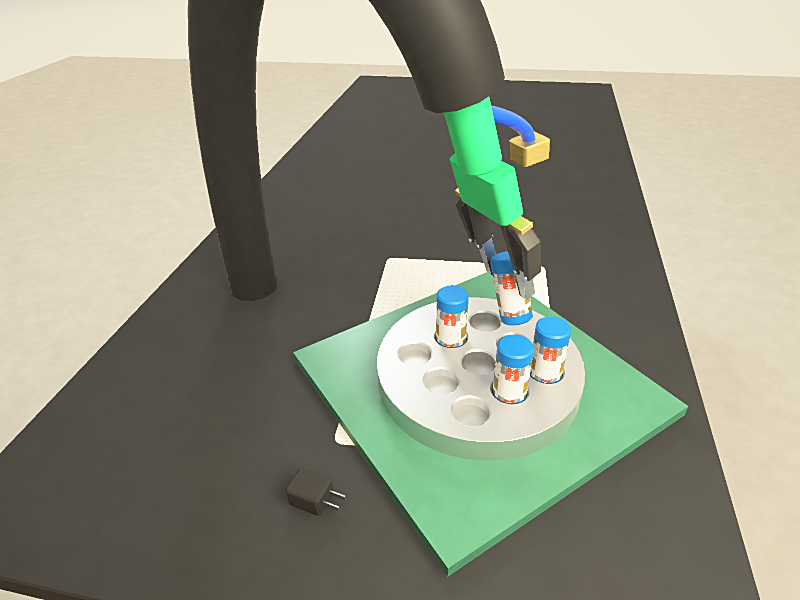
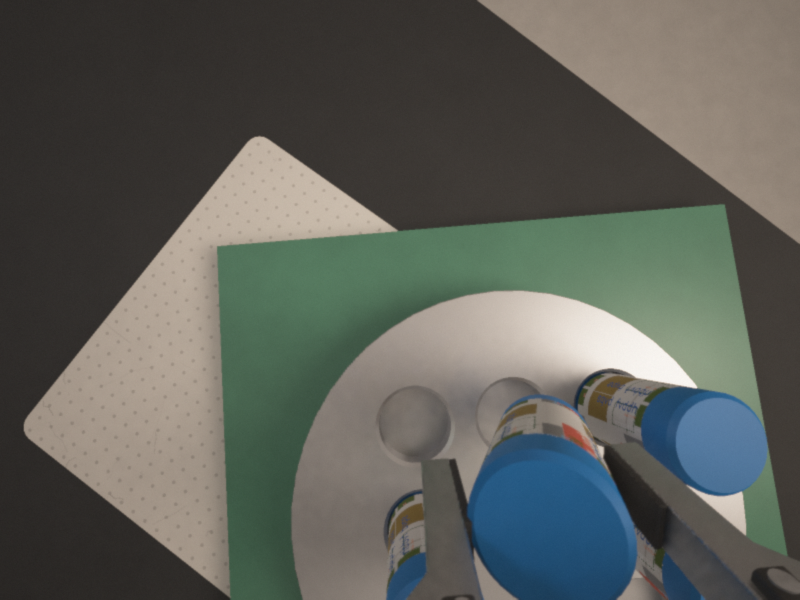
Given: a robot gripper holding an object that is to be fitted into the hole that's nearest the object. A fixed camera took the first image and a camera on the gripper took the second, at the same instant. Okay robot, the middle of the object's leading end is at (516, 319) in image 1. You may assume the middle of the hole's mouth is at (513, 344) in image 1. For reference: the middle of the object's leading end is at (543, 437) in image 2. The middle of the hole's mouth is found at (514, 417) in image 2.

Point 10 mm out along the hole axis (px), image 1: (514, 337)
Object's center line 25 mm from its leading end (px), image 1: (513, 299)
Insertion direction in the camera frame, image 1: [0.03, 0.80, 0.61]
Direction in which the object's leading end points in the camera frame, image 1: [0.22, 0.93, 0.31]
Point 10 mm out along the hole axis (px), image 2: (520, 421)
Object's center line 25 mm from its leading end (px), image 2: (543, 456)
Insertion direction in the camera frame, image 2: [-0.01, 0.10, 1.00]
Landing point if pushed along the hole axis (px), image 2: (514, 417)
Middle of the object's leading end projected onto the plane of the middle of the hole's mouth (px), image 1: (513, 344)
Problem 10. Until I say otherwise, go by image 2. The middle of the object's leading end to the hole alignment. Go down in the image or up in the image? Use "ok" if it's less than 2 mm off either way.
ok
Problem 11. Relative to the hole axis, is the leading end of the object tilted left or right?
Right
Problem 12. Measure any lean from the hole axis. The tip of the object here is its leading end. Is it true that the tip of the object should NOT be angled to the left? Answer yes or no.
no
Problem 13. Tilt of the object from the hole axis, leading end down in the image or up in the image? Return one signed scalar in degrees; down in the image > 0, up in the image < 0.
-1
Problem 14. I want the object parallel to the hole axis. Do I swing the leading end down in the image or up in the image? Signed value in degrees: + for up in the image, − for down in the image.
-1
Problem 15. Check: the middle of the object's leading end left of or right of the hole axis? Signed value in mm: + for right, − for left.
0
